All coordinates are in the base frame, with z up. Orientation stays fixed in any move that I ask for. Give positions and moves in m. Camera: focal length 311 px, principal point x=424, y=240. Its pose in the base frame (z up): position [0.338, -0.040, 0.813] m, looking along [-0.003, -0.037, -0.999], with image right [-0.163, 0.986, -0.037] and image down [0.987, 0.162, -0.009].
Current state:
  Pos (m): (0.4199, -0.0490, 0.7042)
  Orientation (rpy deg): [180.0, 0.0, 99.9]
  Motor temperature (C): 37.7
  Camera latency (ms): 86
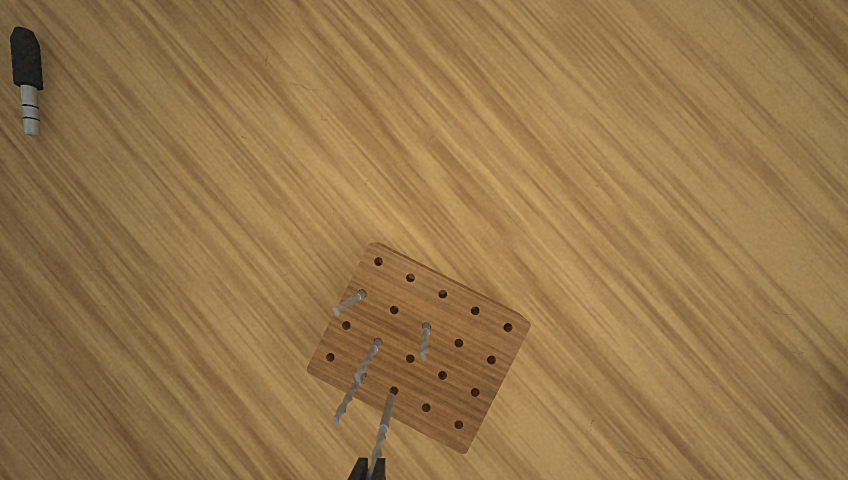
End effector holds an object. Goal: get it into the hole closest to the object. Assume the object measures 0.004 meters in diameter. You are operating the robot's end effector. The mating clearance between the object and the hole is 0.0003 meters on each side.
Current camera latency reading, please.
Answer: 86 ms

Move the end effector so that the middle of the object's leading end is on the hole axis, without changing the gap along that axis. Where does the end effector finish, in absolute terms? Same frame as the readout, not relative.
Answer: (0.4203, -0.0485, 0.7042)
